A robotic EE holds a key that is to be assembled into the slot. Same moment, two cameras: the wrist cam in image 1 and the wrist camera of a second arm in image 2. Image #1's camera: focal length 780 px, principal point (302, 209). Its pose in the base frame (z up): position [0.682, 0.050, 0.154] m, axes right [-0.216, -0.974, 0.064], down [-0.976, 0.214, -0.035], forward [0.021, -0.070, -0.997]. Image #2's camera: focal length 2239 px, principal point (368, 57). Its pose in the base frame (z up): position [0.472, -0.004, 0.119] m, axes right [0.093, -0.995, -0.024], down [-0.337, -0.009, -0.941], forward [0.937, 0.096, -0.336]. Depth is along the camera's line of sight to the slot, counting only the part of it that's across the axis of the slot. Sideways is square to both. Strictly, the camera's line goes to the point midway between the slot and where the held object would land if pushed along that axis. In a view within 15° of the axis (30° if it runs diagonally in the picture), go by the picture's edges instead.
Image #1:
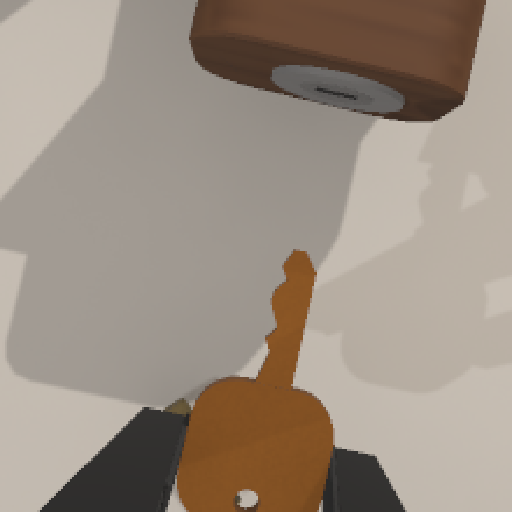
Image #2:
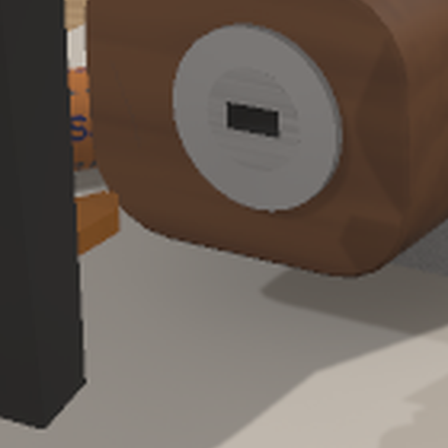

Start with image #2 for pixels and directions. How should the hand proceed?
It's lined up and straight, so push it straight in.
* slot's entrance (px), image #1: (336, 93)
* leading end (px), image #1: (300, 250)
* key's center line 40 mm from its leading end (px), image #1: (246, 499)
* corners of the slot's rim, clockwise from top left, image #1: (316, 86), (358, 96), (356, 100), (314, 90)
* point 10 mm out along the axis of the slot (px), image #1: (323, 153)
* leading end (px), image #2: (111, 203)
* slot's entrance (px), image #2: (253, 119)
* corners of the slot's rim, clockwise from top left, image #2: (226, 101), (278, 111), (279, 138), (227, 128)
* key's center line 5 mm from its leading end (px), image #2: (81, 221)
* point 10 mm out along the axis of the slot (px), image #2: (201, 149)
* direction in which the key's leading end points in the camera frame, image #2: [0.50, -0.30, 0.81]
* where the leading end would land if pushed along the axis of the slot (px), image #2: (252, 121)
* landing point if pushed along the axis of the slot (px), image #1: (336, 93)

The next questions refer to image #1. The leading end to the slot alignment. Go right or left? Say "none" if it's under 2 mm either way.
none

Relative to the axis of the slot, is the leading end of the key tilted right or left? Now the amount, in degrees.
0°
